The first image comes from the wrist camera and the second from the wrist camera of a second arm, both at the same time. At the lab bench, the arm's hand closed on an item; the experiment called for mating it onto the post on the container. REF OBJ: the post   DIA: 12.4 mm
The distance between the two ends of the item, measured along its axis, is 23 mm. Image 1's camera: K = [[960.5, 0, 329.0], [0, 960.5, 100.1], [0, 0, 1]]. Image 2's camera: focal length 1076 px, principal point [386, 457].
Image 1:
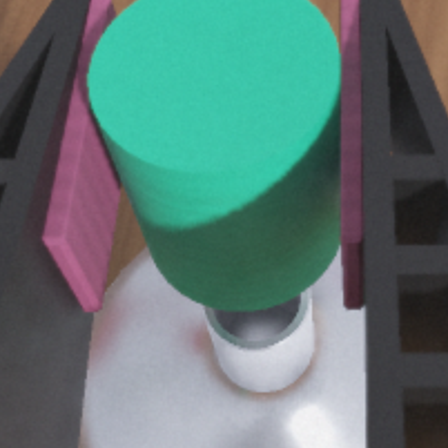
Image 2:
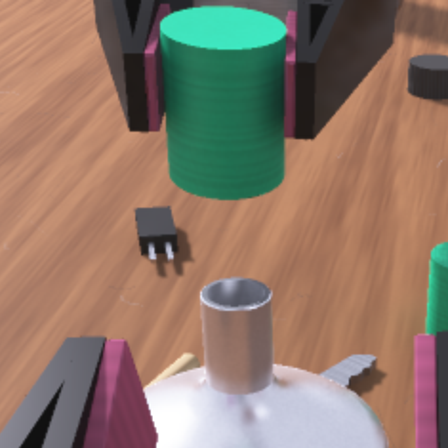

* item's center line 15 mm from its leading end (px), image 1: [227, 129]
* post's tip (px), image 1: [256, 296]
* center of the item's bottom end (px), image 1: [246, 219]

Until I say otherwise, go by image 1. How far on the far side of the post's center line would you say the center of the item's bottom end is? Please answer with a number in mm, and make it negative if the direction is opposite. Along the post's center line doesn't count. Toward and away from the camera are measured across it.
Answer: -0.3
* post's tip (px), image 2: [235, 292]

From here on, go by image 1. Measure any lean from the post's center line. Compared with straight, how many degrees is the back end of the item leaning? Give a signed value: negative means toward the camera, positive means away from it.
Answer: +5°

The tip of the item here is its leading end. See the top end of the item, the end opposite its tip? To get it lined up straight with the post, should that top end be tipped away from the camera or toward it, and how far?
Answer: Toward the camera, 5 degrees.
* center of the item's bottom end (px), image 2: [227, 174]
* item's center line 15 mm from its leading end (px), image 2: [225, 83]
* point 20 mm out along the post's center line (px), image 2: [230, 182]

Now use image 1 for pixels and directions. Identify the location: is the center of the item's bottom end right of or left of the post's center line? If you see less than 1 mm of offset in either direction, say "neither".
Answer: neither
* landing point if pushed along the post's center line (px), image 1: [260, 298]
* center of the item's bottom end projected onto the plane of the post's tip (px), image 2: [233, 292]
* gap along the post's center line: 21.3 mm
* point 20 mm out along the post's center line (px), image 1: [242, 223]
